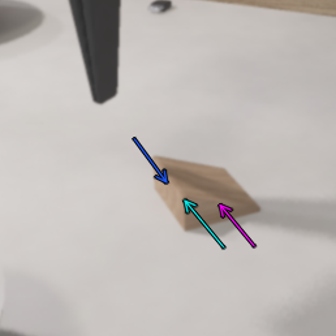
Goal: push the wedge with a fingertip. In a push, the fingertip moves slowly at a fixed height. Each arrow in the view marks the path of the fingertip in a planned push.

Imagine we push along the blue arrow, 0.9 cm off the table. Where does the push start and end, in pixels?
From (134, 138) to (166, 181)

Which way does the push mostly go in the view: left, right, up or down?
down

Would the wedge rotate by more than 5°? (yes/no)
yes
